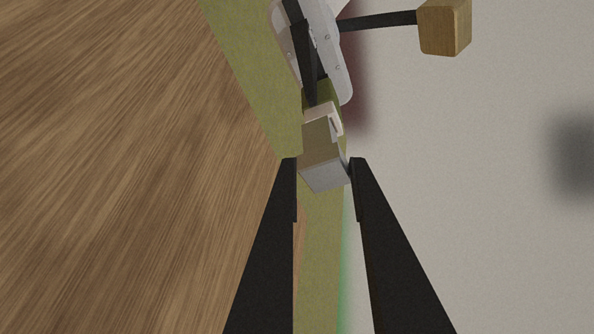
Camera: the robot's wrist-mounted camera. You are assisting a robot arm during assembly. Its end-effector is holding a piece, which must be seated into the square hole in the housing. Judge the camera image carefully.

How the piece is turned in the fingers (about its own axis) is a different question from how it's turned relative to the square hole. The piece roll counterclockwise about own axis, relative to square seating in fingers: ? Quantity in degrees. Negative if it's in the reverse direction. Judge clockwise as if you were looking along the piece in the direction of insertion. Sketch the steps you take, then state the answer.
Across its tip, its midline runs from [307, 132] to [330, 124]
Square in the fingers, that would run from [306, 128] to [331, 128]
So it's rolled about 25° counterclockwise
Answer: 25
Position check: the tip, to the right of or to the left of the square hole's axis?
Left
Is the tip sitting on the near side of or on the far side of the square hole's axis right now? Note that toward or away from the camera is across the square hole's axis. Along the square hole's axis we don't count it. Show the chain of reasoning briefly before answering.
Tip at [319, 128], square hole at [324, 129]
Gap along the axis ≈ 40.7 mm
Pushed straight in, it lands at [314, 89]
Its miss has a component of 40.8 px to the near side
Scale that way ≈ 1.16 px/mm
Offset = 40.8 / 1.16 = 35.2 mm
Answer: Near side
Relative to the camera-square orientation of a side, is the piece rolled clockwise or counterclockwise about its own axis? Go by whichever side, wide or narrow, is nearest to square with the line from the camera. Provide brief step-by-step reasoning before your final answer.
Across its tip, its midline runs from [307, 132] to [330, 124]
Square to the camera, that would run from [306, 130] to [331, 126]
So it's rolled about 16° counterclockwise
Answer: Counterclockwise
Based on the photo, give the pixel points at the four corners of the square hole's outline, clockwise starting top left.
[310, 124], [331, 117], [337, 133], [318, 139]
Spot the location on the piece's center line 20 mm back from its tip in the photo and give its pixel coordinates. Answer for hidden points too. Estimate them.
[322, 154]
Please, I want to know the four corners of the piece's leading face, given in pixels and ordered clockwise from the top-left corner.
[302, 124], [326, 115], [334, 132], [312, 140]
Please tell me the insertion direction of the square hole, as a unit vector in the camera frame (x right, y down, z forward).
[-0.01, -0.73, 0.68]
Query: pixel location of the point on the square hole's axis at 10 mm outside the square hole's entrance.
[325, 137]
